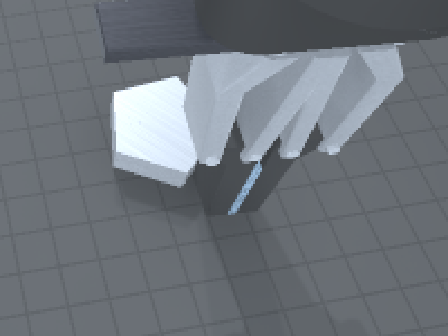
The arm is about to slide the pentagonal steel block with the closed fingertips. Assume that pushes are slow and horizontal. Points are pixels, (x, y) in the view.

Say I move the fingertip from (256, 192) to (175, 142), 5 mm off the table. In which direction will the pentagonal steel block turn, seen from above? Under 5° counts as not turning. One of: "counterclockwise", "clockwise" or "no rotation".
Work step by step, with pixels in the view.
In the view, it goes mostly left.
The center of mass is at (160, 130).
The push's line passes through the center of mass.
Pushing left, through the center of mass, slides it with almost no turn.
Answer: no rotation
